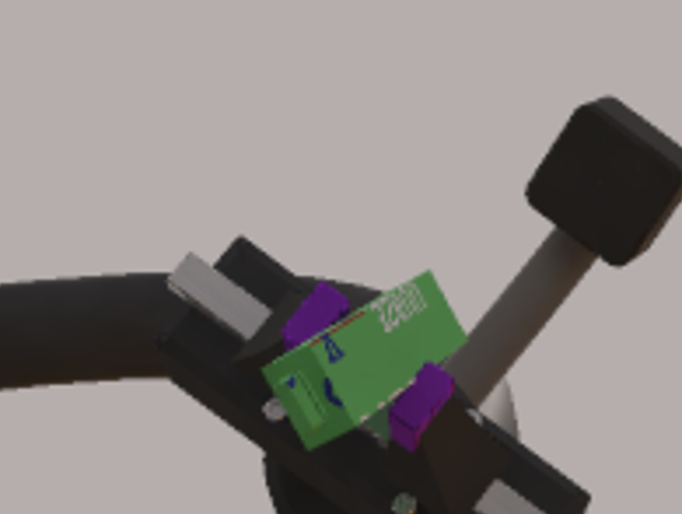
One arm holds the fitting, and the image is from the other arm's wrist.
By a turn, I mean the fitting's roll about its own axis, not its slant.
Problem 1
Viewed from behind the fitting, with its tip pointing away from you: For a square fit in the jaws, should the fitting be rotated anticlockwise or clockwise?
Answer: clockwise
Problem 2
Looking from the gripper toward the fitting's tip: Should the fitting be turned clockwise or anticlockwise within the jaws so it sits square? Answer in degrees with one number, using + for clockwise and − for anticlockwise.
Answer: +27
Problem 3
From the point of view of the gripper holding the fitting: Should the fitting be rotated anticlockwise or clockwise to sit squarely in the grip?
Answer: clockwise
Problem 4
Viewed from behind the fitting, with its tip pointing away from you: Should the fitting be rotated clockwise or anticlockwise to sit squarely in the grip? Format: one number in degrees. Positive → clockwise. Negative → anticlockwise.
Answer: +27
